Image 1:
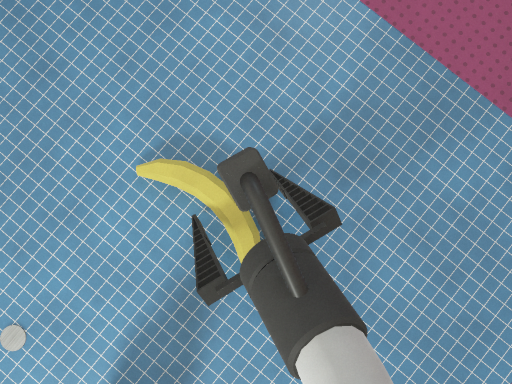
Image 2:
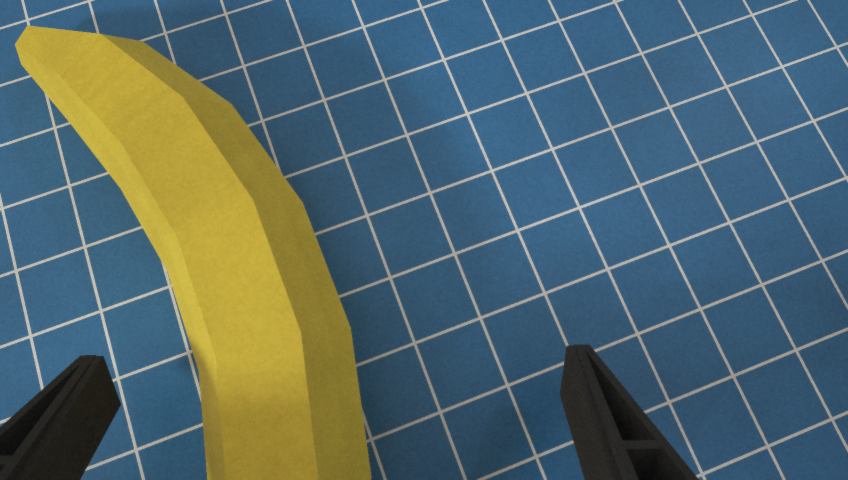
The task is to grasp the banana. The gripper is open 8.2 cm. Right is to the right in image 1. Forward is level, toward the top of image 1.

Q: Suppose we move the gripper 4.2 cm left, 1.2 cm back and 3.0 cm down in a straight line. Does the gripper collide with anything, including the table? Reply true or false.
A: true
